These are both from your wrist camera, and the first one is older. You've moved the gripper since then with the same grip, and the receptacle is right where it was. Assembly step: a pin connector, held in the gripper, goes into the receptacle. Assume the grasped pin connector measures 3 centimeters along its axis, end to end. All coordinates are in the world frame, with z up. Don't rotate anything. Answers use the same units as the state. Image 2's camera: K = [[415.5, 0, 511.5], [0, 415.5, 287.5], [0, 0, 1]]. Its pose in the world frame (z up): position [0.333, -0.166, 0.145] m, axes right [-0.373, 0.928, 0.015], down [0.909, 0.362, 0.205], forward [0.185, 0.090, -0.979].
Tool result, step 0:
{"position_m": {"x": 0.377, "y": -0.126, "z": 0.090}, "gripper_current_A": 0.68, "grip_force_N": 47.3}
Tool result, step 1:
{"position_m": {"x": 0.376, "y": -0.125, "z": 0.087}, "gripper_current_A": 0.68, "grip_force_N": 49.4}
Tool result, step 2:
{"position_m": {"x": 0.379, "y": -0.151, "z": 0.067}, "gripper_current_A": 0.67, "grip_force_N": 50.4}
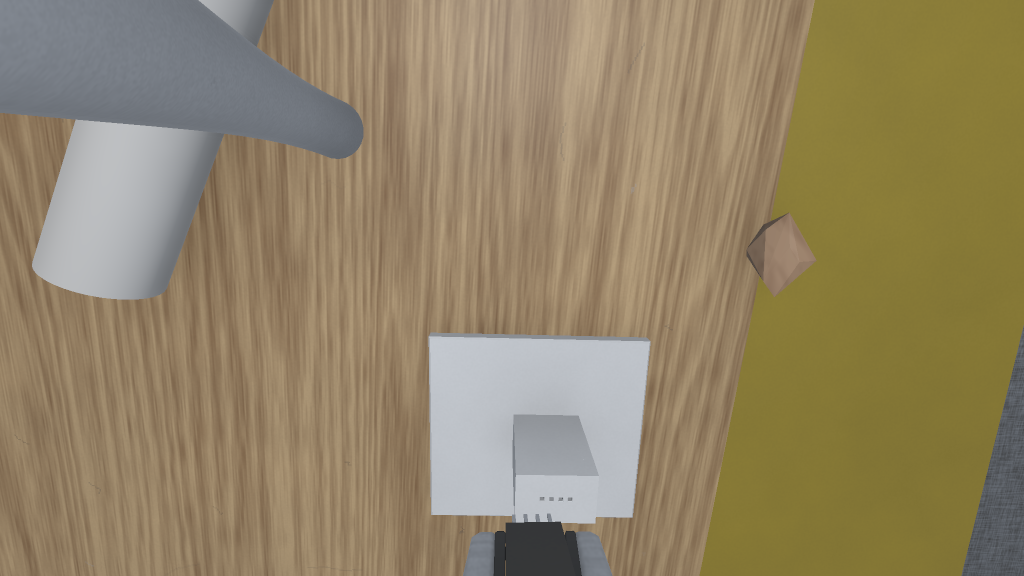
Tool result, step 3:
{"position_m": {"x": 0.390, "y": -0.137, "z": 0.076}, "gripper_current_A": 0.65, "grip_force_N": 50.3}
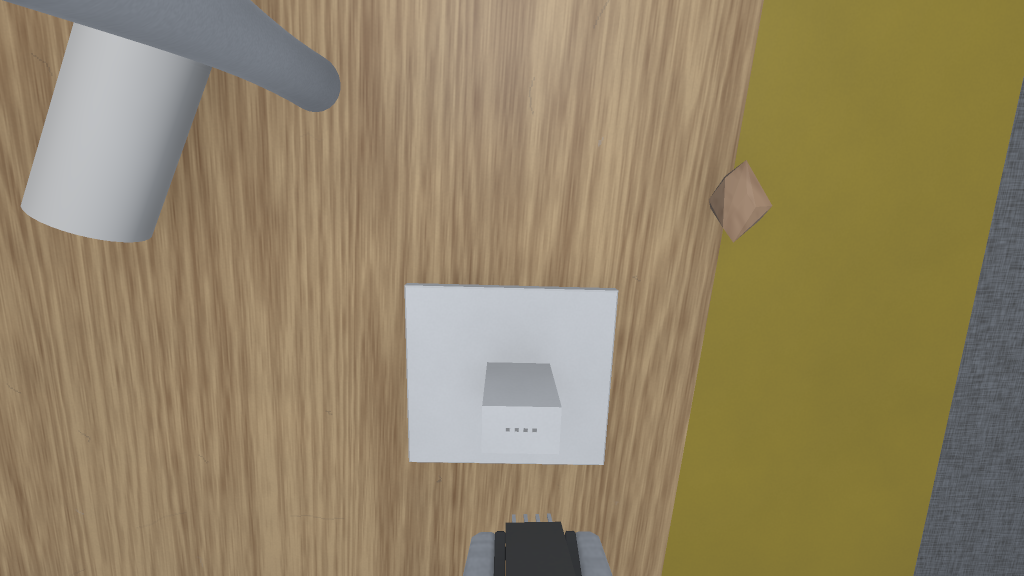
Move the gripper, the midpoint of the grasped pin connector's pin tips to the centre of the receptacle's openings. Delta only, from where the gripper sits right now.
{"x": -0.002, "y": -0.002, "z": -0.029}
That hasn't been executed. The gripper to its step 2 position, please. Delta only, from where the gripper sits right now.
{"x": -0.011, "y": -0.014, "z": -0.009}
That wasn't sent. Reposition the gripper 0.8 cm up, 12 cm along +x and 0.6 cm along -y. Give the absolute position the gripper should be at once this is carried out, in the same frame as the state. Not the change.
{"x": 0.510, "y": -0.143, "z": 0.084}
